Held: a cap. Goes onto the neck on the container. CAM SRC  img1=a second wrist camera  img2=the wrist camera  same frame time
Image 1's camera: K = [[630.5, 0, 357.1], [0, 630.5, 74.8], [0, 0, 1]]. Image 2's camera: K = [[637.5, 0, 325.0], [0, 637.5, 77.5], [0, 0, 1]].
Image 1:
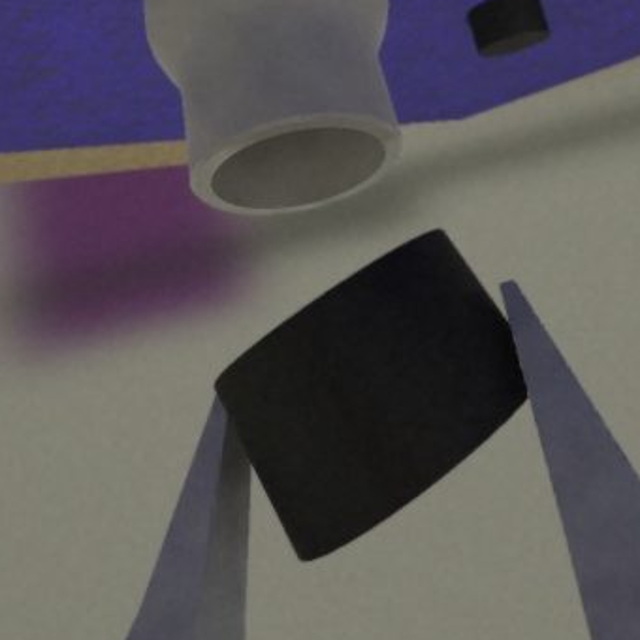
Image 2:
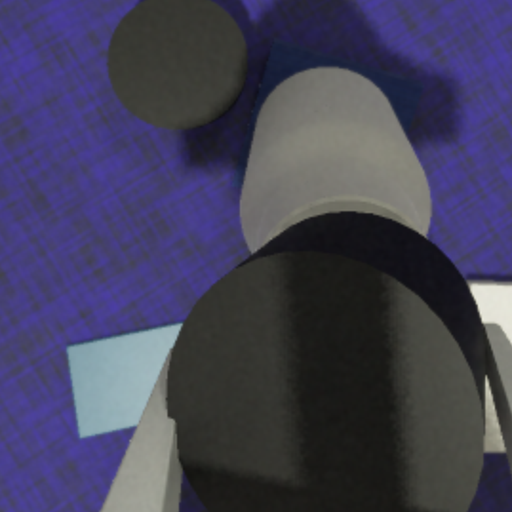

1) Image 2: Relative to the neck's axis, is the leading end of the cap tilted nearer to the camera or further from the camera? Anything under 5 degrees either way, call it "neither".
further

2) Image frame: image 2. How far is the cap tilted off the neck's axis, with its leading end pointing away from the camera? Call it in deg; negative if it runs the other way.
15.2

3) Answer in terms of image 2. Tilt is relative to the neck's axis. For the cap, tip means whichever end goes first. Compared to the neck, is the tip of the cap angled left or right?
Right.

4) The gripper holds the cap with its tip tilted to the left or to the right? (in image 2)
The tip is tilted to the right.

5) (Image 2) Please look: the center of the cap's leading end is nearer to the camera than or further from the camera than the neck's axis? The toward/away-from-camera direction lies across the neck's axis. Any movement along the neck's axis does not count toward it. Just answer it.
nearer
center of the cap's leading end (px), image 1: [334, 305]
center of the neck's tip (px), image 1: [300, 172]
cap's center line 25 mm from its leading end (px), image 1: [423, 453]
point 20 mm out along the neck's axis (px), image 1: [322, 283]
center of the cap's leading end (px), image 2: [354, 338]
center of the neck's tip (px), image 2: [345, 282]
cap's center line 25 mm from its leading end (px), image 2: [315, 414]
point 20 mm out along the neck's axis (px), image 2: [353, 344]
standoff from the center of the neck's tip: 23.1 mm
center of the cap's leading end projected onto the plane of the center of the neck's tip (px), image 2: [345, 267]
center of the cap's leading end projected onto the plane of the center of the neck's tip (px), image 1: [308, 177]

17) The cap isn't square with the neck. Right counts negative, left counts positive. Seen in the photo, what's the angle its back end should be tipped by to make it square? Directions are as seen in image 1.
20.2°

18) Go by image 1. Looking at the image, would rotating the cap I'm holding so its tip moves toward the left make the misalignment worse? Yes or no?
Yes

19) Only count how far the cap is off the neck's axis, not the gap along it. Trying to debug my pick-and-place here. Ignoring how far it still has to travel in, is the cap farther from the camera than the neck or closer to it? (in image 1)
Farther

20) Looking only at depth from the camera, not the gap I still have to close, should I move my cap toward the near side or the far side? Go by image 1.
Toward the near side.
